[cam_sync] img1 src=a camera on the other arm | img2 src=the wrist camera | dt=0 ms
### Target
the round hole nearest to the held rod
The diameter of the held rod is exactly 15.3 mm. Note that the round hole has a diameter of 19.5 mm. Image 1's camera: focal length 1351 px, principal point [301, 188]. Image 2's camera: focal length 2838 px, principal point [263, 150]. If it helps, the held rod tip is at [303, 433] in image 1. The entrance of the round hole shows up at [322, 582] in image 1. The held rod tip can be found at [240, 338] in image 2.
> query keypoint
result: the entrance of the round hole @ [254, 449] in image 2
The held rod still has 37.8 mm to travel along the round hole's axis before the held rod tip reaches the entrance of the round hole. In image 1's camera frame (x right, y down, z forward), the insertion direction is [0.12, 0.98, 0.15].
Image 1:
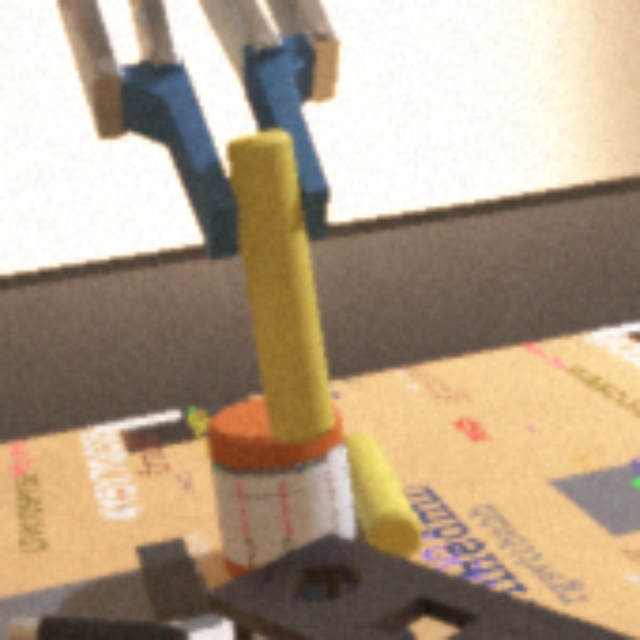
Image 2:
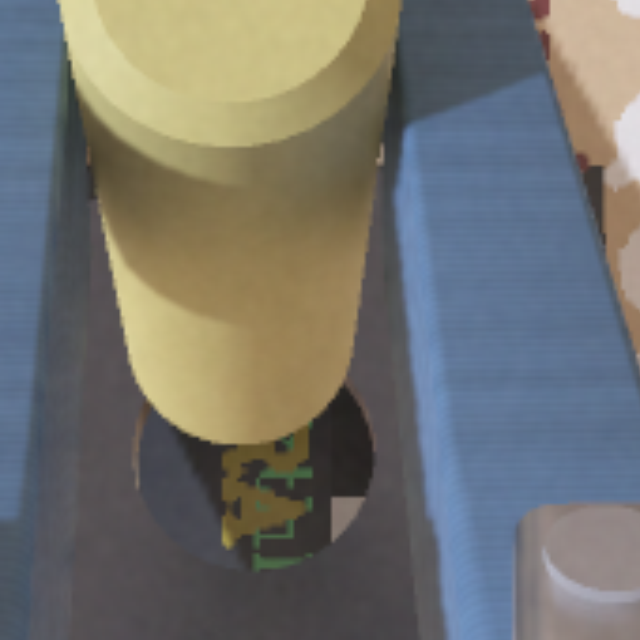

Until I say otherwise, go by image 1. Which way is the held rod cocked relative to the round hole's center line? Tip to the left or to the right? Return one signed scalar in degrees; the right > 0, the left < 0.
+2
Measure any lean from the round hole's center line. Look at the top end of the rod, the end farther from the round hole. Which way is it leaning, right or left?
Left
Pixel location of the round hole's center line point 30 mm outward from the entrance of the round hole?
[307, 463]
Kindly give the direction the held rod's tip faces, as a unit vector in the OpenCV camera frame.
[0.15, 0.98, 0.16]
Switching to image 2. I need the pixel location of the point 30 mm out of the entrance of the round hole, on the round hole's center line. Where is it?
[241, 369]
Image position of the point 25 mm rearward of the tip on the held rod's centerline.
[237, 243]
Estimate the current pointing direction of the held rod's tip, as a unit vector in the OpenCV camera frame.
[0.00, 0.29, 0.96]
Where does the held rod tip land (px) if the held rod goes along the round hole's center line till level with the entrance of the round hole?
[256, 444]
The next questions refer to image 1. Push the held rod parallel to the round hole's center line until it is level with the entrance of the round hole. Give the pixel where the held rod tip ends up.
[322, 583]
